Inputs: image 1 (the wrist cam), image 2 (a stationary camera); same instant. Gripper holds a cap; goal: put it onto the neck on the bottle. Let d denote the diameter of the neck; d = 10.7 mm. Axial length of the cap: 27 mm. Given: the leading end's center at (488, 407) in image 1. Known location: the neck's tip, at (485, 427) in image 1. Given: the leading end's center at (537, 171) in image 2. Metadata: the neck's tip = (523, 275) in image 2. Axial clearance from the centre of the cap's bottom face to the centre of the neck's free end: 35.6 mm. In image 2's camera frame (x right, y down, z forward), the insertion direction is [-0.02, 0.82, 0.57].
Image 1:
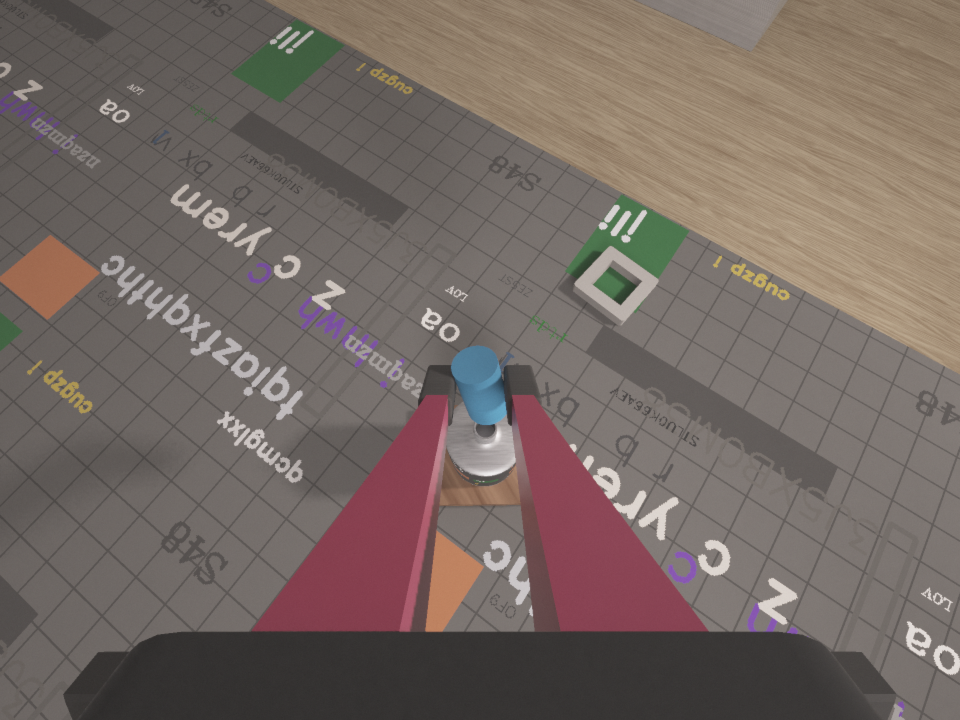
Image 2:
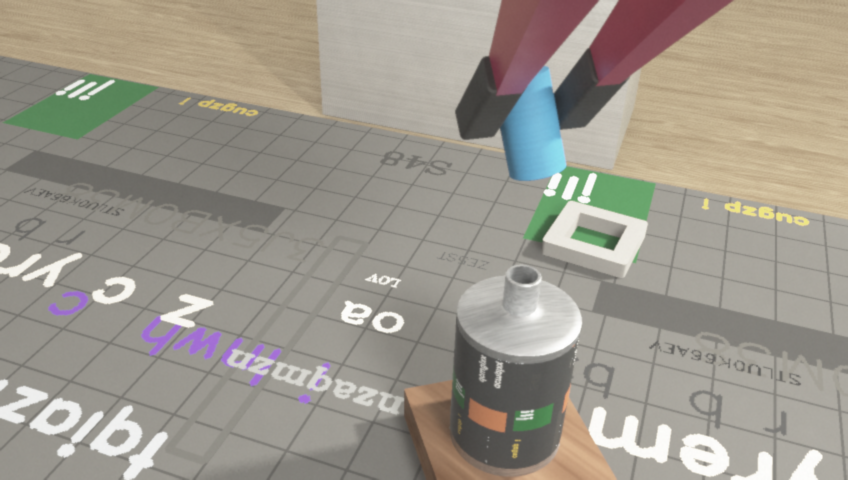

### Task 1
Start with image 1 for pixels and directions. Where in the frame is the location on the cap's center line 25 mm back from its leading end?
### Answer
(475, 368)
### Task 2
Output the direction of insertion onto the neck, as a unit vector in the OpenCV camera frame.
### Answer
[0.00, 0.34, 0.94]
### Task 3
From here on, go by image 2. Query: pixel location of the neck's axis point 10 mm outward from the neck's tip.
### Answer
(526, 247)
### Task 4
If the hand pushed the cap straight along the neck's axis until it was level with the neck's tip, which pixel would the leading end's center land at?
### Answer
(525, 274)
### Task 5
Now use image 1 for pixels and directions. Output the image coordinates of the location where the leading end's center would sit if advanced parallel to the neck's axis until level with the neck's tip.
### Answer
(486, 427)
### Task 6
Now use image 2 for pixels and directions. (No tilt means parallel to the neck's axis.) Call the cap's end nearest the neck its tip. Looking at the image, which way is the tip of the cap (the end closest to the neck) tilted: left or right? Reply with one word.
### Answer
right
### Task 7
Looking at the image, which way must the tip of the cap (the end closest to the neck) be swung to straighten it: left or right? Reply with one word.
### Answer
left
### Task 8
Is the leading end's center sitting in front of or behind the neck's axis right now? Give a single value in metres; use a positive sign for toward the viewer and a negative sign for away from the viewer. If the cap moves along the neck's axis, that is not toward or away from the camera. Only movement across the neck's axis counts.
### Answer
-0.0005
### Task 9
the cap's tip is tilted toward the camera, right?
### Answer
yes
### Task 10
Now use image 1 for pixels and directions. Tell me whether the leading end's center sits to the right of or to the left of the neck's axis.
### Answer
right
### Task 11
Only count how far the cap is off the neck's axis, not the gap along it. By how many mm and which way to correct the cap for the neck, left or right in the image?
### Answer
0.6 mm left
